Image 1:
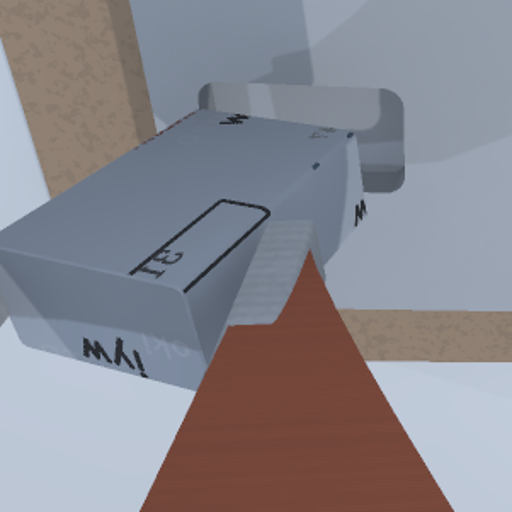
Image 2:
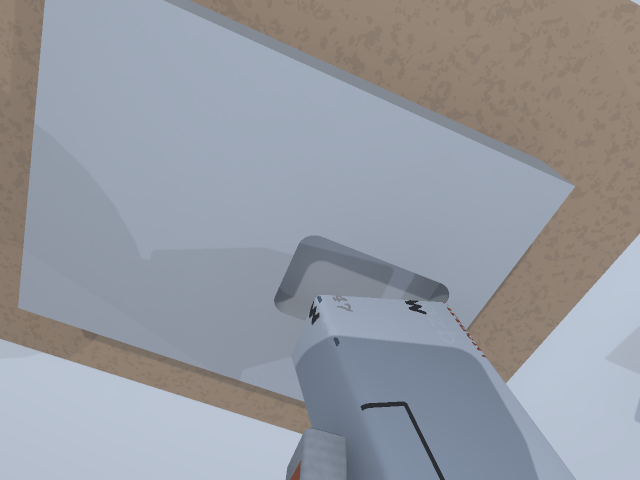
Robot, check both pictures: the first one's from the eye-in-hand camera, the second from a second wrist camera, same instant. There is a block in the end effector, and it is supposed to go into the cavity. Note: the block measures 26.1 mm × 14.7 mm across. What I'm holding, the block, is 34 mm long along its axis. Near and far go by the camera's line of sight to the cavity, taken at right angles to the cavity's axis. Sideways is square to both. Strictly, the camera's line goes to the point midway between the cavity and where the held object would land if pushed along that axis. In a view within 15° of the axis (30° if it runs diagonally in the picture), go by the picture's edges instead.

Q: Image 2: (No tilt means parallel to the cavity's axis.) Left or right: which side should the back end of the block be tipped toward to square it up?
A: Left
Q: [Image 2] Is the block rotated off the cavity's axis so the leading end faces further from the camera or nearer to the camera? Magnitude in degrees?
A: 10° nearer
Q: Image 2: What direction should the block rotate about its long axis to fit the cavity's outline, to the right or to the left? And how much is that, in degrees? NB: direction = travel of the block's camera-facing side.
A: 5° right
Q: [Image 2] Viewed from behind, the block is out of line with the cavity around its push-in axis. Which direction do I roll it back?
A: Clockwise
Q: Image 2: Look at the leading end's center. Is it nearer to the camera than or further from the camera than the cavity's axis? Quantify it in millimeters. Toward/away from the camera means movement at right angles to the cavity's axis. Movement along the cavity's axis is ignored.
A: 1.2 mm further
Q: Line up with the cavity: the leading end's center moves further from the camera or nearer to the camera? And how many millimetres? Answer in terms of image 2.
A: 1.2 mm nearer
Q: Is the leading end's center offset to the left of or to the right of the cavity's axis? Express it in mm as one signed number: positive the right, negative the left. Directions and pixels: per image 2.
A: 1.5
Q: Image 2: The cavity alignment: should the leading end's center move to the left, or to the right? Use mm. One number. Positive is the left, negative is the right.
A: 1.5
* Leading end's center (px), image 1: (281, 163)
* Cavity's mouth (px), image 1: (305, 140)
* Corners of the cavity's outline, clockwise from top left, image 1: (194, 80), (403, 89), (405, 193), (213, 188)
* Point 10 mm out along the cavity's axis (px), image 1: (290, 175)
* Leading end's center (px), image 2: (370, 329)
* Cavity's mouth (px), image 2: (360, 298)
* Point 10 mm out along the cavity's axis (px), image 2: (362, 334)
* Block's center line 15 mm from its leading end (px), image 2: (408, 403)
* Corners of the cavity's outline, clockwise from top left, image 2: (304, 230), (455, 289), (407, 357), (269, 308)
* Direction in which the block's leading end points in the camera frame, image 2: [-0.27, -0.57, 0.77]
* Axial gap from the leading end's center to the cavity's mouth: 7.5 mm
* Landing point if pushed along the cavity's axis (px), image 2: (368, 303)
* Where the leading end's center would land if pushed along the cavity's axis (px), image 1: (292, 138)
